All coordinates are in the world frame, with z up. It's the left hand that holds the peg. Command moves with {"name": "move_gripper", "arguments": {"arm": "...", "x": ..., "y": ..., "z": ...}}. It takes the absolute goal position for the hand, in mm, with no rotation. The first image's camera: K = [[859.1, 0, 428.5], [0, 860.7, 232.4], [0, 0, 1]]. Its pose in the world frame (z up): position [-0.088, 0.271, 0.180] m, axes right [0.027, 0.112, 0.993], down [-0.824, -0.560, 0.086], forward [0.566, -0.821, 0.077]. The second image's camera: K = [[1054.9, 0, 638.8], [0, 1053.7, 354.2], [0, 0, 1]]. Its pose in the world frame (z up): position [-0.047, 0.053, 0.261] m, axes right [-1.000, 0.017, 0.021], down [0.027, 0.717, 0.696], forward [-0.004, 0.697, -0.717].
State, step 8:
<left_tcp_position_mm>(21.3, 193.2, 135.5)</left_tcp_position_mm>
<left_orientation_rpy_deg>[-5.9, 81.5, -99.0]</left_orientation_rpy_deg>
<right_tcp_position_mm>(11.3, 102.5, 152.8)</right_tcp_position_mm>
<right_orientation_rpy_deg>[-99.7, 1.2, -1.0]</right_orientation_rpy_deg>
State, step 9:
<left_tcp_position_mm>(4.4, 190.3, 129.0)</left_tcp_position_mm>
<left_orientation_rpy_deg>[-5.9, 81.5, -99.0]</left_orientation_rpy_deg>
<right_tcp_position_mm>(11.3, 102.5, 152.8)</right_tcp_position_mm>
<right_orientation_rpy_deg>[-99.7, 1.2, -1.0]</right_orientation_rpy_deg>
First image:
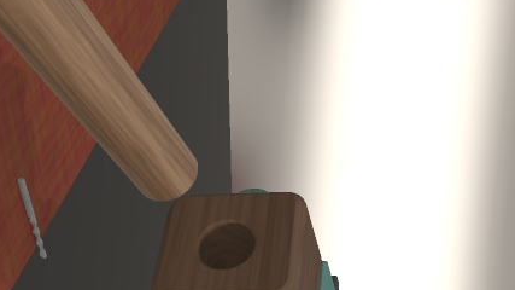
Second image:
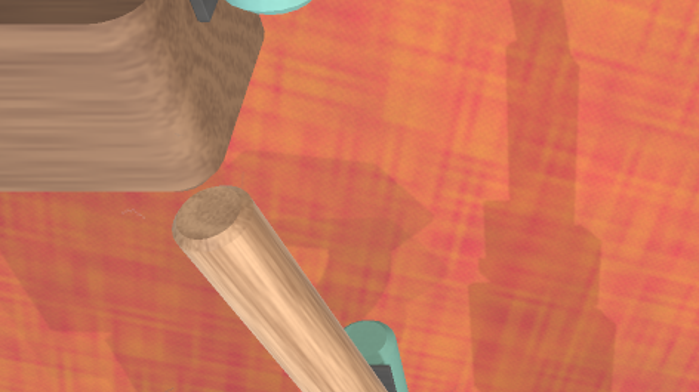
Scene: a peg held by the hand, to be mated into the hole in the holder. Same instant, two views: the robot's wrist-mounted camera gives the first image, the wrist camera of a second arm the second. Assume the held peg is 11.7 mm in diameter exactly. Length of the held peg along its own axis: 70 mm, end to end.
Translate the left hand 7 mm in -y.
{"name": "move_gripper", "arguments": {"arm": "left", "x": 4.4, "y": 183.3, "z": 129.0}}

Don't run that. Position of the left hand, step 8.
(21.3, 193.2, 135.5)

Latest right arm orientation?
[-99.7, 1.2, -1.0]

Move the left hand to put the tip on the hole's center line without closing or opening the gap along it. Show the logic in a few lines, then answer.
Now at (4.4, 190.3, 129.0)
Move by (0.4, 0.8, 4.7)
x: 4.4 + 0.4 = 4.8
y: 190.3 + 0.8 = 191.1
z: 129.0 + 4.7 = 133.7
So: {"name": "move_gripper", "arguments": {"arm": "left", "x": 4.8, "y": 191.1, "z": 133.7}}
